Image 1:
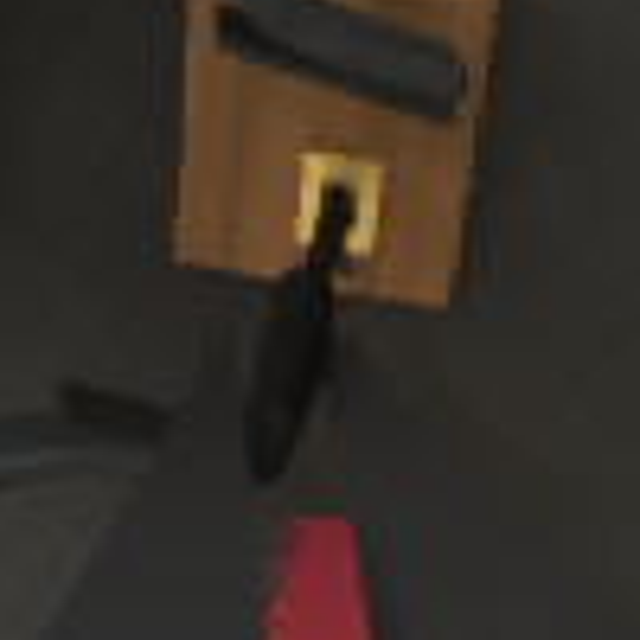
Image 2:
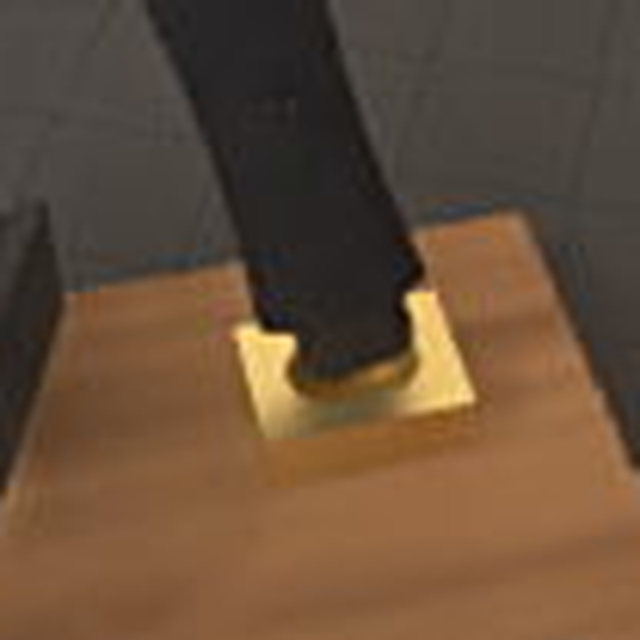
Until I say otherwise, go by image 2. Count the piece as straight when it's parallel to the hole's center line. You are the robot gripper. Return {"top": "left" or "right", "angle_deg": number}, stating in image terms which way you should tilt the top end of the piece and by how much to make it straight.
{"top": "right", "angle_deg": 13}
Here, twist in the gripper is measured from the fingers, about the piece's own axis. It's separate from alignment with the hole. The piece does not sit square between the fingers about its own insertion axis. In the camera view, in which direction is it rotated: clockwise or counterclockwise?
Clockwise
